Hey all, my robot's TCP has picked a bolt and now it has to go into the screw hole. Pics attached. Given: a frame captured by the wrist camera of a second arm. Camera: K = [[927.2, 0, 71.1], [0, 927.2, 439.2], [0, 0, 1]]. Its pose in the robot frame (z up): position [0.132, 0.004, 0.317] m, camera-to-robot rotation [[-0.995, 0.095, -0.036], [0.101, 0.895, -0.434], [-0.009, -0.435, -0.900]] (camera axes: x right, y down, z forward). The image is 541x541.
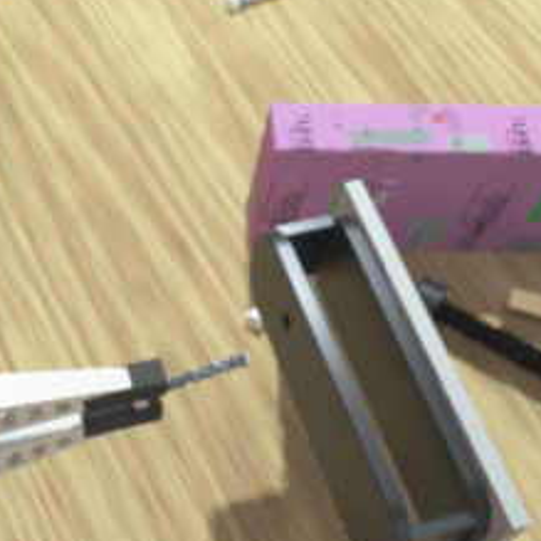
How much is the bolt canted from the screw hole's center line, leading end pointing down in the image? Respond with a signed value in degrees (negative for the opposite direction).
-6
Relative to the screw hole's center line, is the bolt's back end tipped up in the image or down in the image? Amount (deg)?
6 degrees down
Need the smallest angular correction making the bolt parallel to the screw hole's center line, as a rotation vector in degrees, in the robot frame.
[2, -11, -1]
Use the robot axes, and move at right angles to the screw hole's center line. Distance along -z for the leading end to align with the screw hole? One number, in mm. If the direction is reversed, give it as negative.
0
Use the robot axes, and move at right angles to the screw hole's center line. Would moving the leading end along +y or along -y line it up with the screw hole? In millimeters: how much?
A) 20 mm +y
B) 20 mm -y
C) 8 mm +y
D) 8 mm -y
D
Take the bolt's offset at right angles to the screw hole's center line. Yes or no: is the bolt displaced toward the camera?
Yes
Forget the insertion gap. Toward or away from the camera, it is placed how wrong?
Too much toward the camera
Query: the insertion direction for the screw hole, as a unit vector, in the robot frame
[-0.99, -0.15, 0.00]
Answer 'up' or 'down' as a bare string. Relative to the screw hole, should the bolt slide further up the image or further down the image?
up
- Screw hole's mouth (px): x=286, y=321
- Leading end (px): x=247, y=358
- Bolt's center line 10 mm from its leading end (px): x=208, y=371
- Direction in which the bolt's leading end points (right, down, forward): [0.94, -0.32, -0.07]
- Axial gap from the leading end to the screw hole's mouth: 13 mm
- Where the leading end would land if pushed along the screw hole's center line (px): x=296, y=346
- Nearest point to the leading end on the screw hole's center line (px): x=237, y=331
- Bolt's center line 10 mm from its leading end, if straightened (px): x=208, y=366
